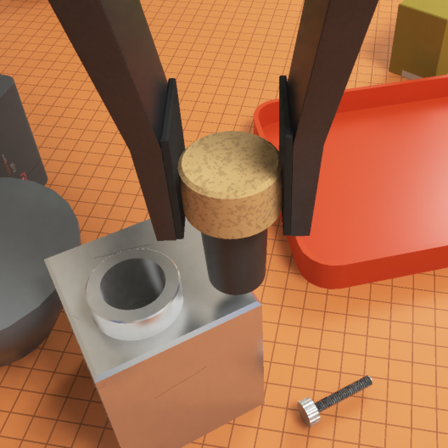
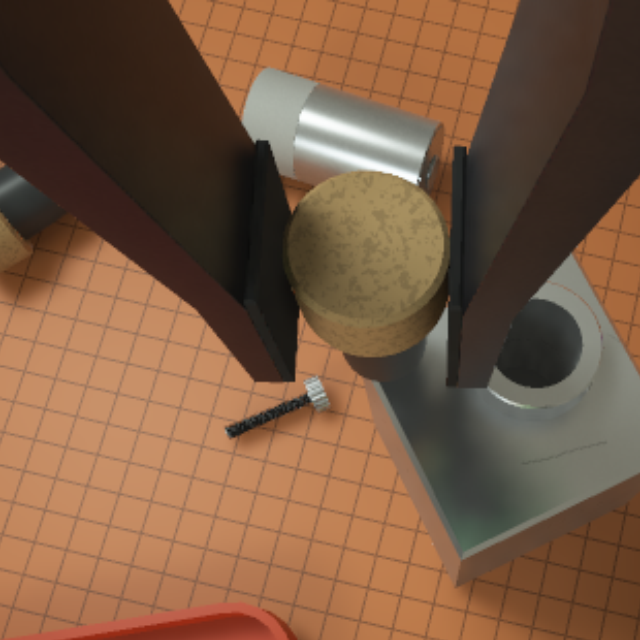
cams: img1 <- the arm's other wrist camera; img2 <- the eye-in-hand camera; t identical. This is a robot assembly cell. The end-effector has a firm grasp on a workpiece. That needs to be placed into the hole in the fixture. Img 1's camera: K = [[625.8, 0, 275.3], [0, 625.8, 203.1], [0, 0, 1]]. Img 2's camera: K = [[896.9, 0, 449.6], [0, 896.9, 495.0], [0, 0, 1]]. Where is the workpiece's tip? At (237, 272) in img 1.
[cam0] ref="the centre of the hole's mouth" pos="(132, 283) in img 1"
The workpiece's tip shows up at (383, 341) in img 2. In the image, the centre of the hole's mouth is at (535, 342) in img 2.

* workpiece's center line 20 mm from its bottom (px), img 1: (234, 223)
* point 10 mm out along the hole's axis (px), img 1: (127, 260)
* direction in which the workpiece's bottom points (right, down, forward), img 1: [0.00, 0.72, 0.69]
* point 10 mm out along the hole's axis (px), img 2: (541, 323)
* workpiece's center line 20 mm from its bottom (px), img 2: (376, 301)
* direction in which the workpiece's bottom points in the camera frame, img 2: [-0.01, 0.18, 0.98]
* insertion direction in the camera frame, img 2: [-0.01, 0.19, 0.98]
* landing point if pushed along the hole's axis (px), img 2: (384, 344)
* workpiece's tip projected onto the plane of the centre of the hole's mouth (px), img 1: (237, 276)

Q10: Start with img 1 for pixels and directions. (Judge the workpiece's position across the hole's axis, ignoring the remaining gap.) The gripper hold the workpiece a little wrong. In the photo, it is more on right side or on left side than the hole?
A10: Right side

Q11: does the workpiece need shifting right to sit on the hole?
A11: no

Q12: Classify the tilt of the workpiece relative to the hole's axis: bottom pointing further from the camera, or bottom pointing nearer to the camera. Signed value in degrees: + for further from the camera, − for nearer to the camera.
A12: -1

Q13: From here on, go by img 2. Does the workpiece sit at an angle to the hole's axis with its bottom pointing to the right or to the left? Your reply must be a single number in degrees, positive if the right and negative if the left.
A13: 0
